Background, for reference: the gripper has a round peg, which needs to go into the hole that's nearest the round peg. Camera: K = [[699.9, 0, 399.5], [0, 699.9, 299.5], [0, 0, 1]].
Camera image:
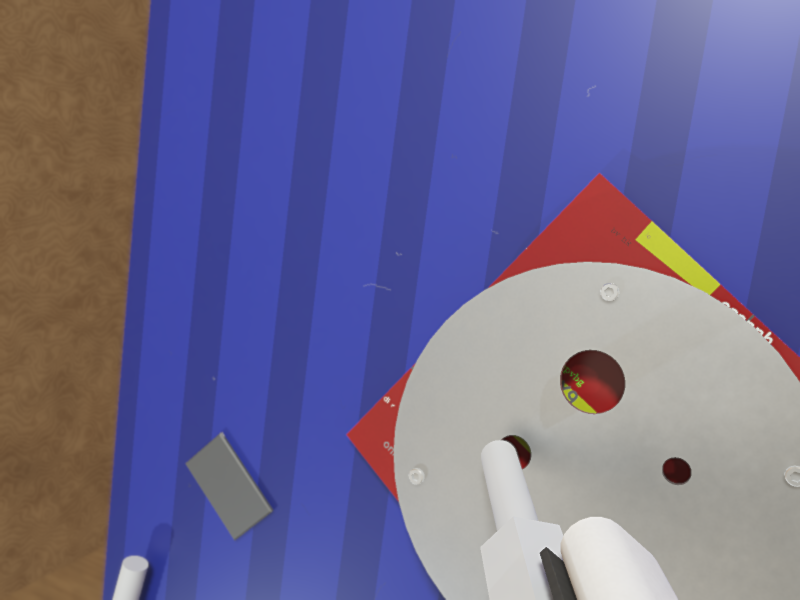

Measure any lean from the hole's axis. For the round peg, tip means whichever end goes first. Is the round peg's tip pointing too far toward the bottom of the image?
No

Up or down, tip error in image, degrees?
Up 16°

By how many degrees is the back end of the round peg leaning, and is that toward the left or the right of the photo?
25°, toward the right.

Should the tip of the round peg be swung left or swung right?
It should be swung right.

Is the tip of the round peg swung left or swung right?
It's swung left.

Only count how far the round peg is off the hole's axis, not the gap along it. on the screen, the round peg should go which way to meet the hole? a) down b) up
a

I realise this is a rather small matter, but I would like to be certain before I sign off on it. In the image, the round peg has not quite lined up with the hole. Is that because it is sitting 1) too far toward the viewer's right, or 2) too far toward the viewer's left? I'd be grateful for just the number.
2

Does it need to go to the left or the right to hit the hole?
right

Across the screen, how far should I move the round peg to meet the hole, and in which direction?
1 mm to the right
